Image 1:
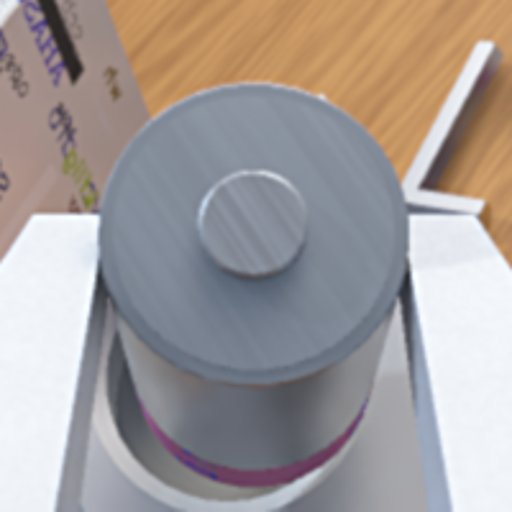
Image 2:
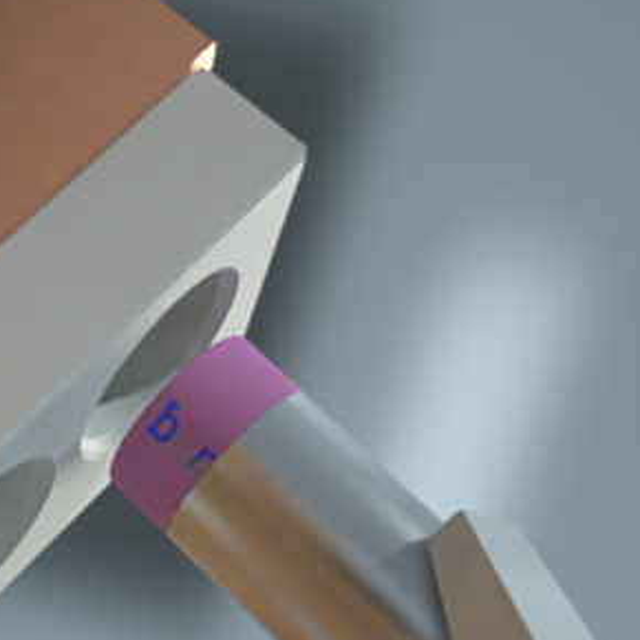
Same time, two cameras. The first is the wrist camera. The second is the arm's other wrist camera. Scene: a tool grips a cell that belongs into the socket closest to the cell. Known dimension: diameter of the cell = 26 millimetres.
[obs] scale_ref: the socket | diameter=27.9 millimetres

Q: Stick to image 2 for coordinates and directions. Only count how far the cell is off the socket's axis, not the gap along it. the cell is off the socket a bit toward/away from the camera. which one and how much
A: away, 0.9 mm
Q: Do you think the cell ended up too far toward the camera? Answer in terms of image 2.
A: No
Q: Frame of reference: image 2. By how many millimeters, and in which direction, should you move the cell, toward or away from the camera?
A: 0.9 mm toward the camera
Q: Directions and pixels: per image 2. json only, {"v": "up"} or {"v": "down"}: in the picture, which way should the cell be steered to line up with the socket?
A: {"v": "up"}
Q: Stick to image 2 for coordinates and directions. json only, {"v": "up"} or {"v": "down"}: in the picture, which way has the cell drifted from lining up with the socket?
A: {"v": "down"}
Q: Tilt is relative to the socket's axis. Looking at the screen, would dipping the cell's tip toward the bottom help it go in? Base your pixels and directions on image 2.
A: Yes
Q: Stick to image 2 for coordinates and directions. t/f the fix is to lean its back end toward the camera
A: false
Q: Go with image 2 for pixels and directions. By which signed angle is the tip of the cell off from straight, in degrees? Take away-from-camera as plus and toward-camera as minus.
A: +2°
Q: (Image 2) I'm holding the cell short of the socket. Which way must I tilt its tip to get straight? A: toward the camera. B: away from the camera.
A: A
